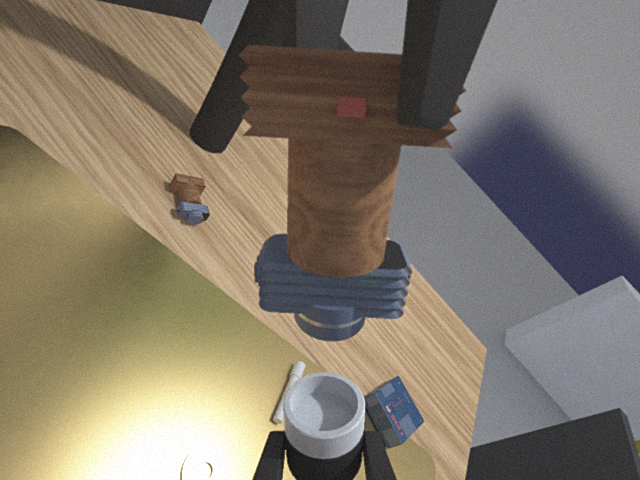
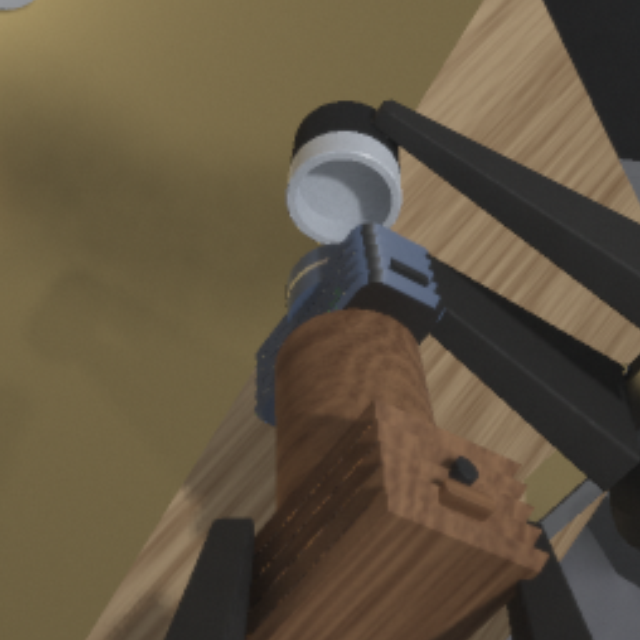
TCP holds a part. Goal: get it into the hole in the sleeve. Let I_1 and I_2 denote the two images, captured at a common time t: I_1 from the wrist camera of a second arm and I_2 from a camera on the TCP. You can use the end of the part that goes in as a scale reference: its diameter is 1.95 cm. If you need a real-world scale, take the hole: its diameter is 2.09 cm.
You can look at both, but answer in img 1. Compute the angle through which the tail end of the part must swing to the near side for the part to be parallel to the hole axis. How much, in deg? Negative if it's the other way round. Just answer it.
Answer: -4.9
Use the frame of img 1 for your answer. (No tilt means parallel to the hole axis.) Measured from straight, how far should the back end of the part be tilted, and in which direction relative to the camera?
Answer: 4.9°, away from the camera
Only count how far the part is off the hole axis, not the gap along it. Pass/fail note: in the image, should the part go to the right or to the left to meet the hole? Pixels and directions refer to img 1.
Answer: To the left
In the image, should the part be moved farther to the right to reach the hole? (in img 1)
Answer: No
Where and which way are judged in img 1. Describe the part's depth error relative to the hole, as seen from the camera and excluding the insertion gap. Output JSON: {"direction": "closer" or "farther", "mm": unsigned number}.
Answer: {"direction": "farther", "mm": 0.9}
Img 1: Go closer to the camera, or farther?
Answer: Closer.
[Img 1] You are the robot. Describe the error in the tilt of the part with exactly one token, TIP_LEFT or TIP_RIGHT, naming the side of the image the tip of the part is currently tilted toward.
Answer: TIP_LEFT
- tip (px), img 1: (329, 317)
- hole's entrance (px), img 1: (324, 401)
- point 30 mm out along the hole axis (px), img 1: (323, 319)
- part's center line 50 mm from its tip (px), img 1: (345, 131)
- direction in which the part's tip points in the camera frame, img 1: [-0.05, 0.88, 0.46]
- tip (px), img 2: (339, 283)
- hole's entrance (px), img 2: (343, 201)
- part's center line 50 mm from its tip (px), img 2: (365, 521)
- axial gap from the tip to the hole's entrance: 29.9 mm
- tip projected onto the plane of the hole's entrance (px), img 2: (343, 193)
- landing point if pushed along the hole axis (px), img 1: (329, 398)
